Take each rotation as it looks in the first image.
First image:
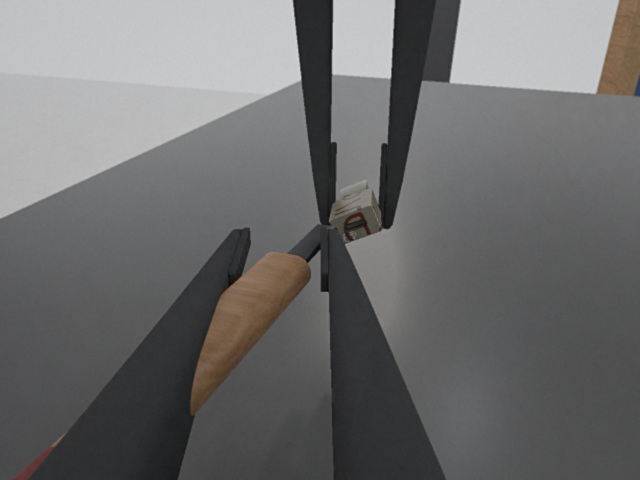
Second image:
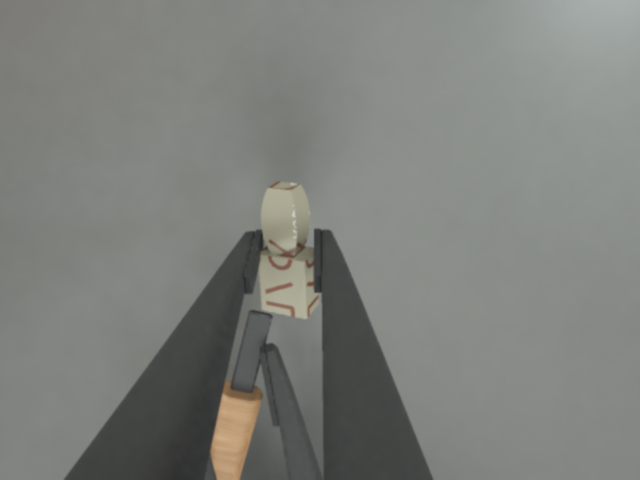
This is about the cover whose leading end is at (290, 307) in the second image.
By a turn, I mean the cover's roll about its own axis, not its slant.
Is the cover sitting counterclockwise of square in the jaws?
Yes
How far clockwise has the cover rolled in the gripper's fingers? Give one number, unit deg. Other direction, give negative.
-23
